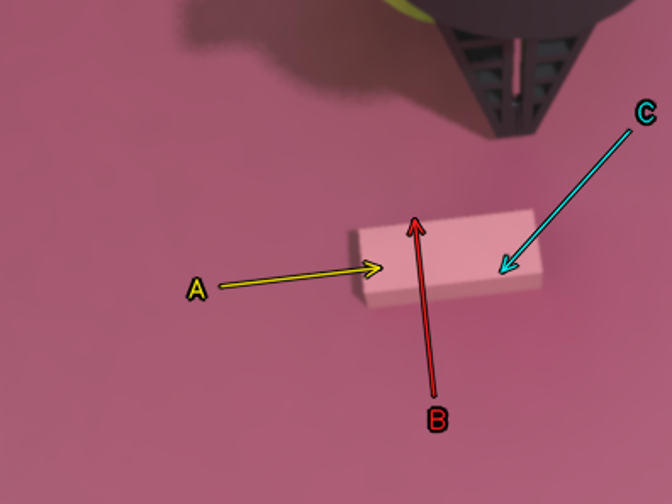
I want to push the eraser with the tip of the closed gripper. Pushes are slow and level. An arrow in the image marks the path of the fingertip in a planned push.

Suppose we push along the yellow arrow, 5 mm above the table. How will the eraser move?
It slides along with almost no turn.
